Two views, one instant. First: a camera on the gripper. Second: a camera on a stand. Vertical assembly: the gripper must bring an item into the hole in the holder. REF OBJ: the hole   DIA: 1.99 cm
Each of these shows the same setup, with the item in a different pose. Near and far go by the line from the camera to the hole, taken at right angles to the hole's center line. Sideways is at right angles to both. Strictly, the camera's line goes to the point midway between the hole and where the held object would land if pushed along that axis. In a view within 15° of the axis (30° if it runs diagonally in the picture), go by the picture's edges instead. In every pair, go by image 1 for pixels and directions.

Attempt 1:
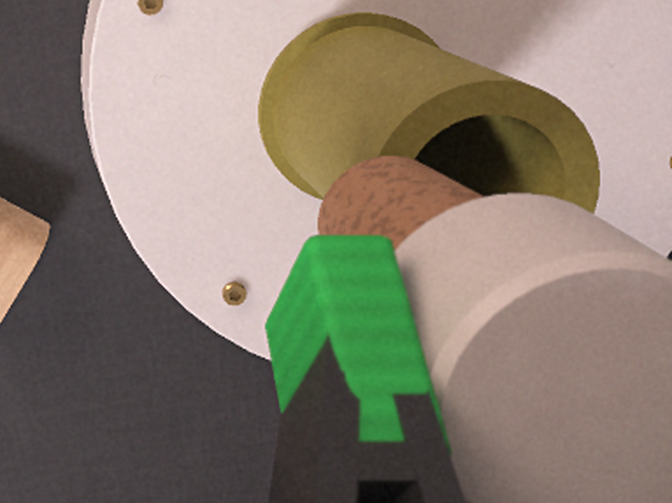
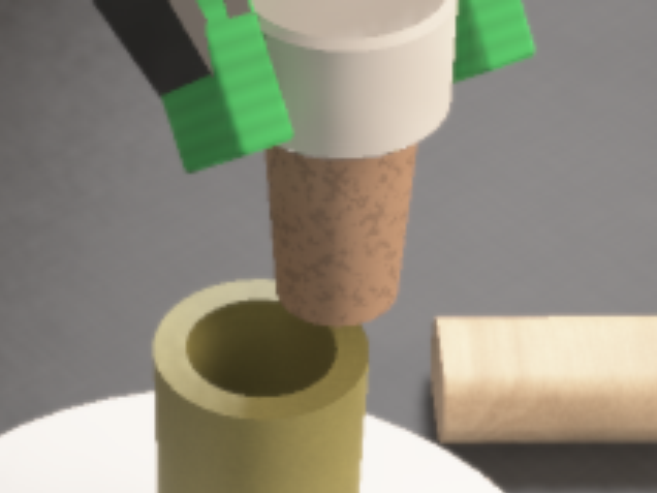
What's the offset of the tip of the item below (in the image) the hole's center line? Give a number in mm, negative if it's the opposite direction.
2.6
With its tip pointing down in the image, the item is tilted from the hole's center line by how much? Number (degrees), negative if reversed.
-1.3
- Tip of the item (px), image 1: (384, 219)
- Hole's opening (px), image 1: (483, 192)
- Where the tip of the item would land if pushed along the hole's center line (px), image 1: (375, 211)

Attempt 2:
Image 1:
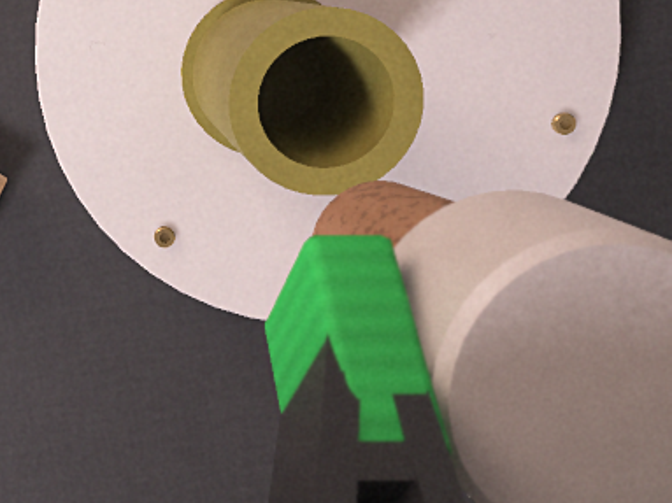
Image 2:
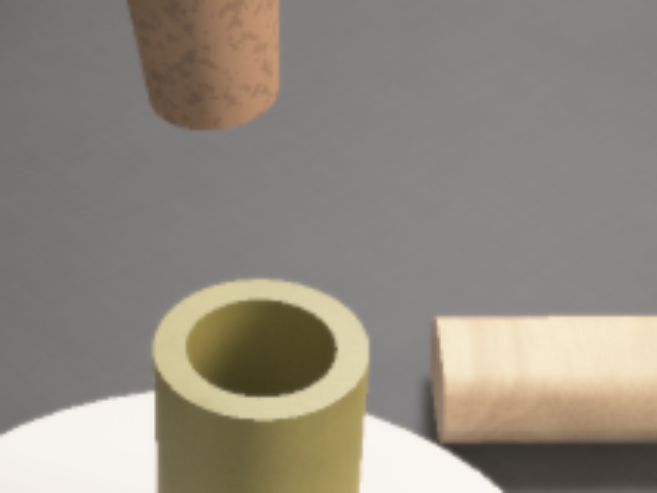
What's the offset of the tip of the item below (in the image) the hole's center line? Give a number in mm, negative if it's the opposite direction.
13.8
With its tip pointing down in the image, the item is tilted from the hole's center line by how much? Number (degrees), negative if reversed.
-0.4
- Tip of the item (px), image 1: (376, 245)
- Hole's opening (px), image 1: (325, 102)
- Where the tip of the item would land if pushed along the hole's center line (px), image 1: (316, 192)

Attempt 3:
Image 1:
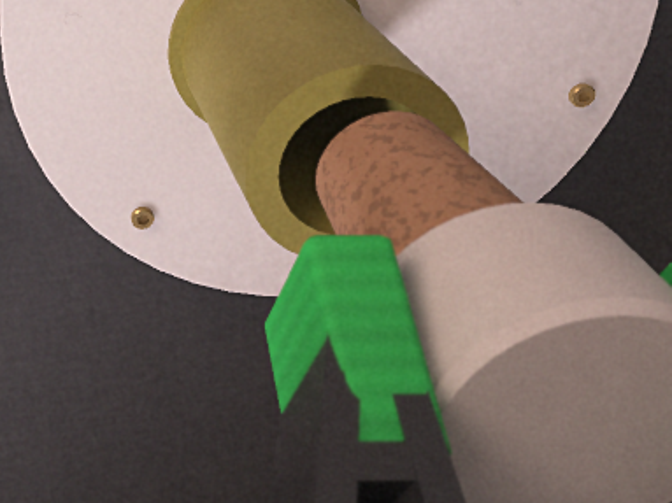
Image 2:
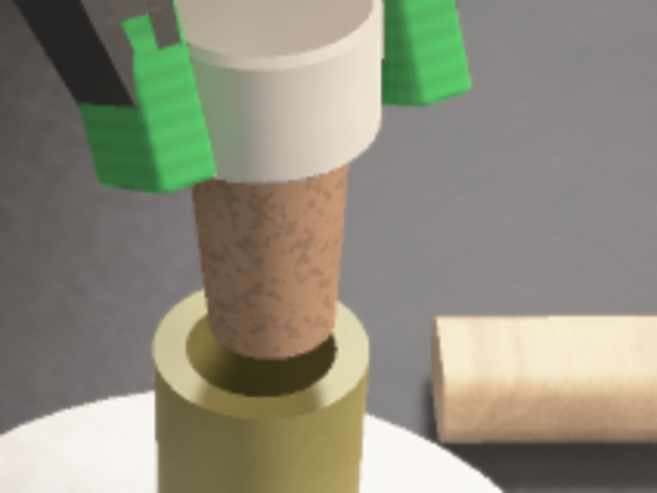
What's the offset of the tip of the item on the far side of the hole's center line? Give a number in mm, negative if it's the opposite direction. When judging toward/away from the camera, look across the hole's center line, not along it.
-2.1
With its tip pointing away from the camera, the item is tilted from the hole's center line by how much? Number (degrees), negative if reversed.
-2.8
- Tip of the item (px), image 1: (383, 171)
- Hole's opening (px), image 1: (356, 168)
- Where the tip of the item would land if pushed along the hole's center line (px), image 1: (363, 146)

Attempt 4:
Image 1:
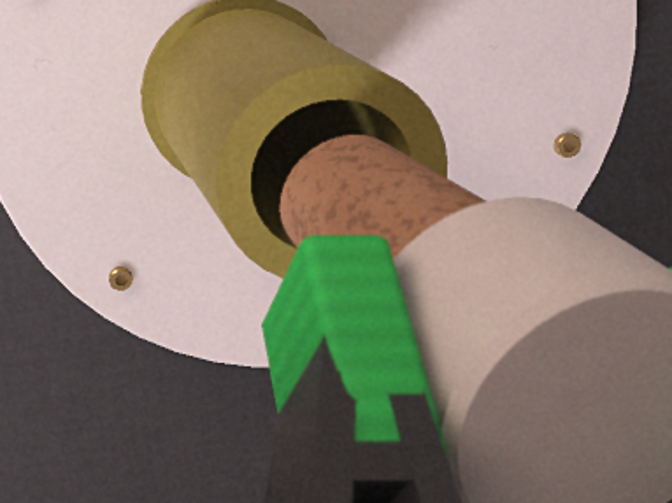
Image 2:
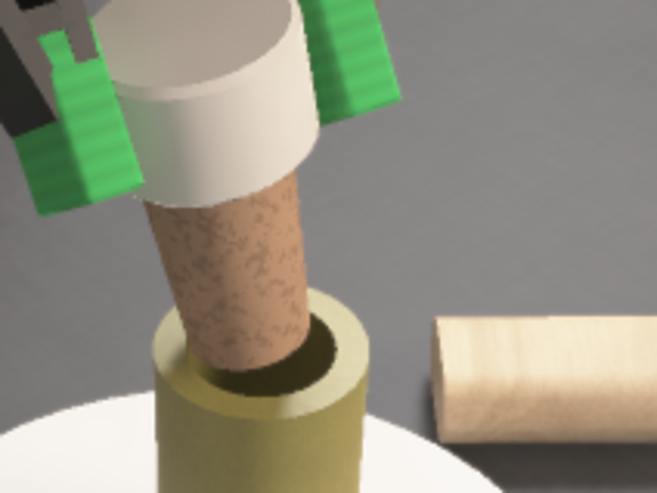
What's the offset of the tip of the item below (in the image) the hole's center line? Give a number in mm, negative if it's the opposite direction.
1.8
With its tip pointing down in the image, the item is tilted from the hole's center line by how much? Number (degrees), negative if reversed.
-5.9
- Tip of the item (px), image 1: (343, 197)
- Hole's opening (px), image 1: (331, 178)
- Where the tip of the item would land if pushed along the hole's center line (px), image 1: (338, 191)

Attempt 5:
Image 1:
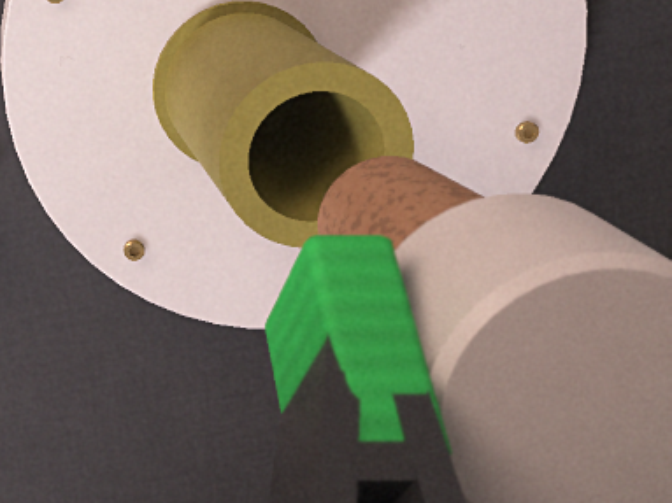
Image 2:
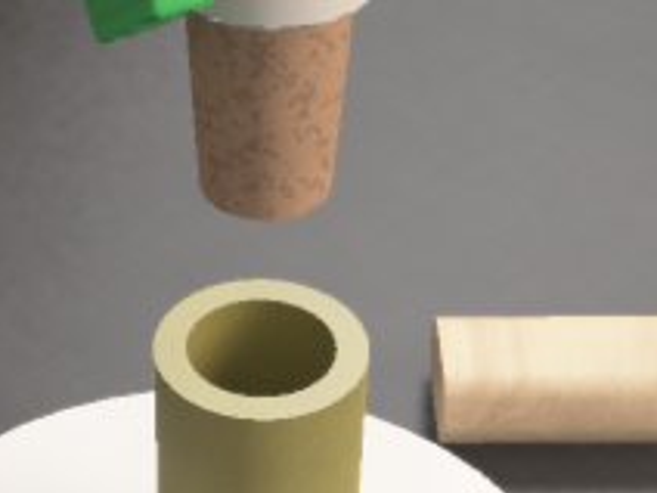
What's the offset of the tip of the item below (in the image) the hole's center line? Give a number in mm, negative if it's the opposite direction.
0.0
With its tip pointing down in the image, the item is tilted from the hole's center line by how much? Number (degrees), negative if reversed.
0.0
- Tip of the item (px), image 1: (384, 219)
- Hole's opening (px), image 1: (316, 157)
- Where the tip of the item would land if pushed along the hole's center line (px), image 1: (316, 157)
